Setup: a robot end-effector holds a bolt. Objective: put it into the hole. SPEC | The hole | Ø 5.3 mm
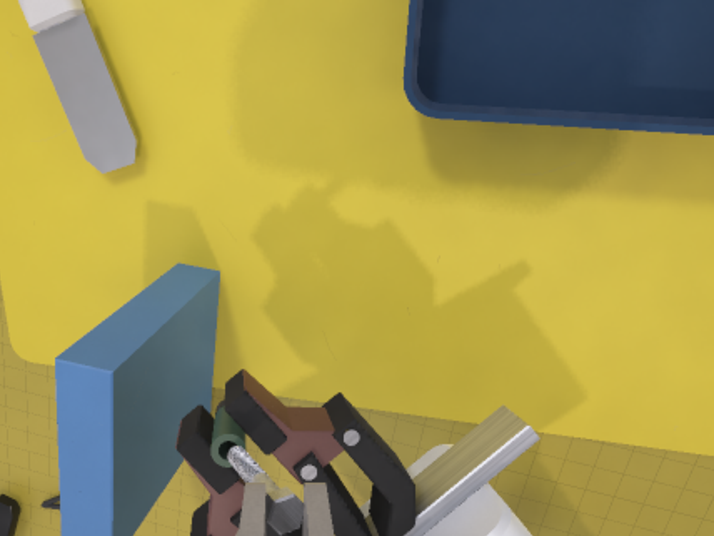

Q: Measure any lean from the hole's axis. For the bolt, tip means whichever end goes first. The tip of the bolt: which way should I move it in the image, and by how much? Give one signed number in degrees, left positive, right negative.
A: -16°

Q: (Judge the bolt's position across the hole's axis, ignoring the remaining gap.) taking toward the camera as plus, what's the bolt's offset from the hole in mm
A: -1 mm

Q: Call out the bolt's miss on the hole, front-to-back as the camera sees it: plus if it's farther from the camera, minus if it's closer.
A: +1 mm

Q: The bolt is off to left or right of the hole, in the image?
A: Right

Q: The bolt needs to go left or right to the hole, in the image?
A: Left

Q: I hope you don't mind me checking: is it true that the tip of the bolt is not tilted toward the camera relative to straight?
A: Yes

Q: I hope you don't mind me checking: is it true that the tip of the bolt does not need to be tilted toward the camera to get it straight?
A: No

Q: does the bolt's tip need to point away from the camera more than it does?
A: no
